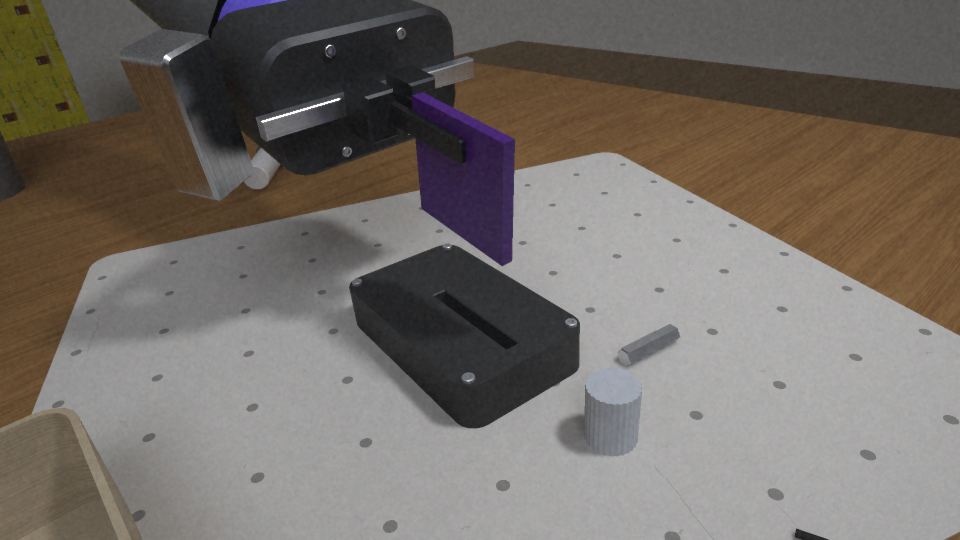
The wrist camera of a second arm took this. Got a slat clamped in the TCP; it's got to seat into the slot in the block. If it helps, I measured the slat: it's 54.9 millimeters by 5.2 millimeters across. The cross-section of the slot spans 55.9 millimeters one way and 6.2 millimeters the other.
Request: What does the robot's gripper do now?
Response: Swing the slat's upper end 3° left and 8° to the far side, pivoting on its bottom. Roll it 3° clockwise, as seen from its upper end. Move the slat 0.5 mm right and 3.1 mm to the near side. Then push it straight in.
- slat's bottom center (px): (464, 233)
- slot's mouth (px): (473, 317)
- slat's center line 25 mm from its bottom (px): (462, 181)
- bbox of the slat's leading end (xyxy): [421, 205, 512, 266]
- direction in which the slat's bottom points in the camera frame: [0.01, 0.79, 0.62]
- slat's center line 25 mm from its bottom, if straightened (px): (458, 177)
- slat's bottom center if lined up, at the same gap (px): (465, 237)
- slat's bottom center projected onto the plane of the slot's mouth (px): (471, 313)
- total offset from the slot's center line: 3.2 mm
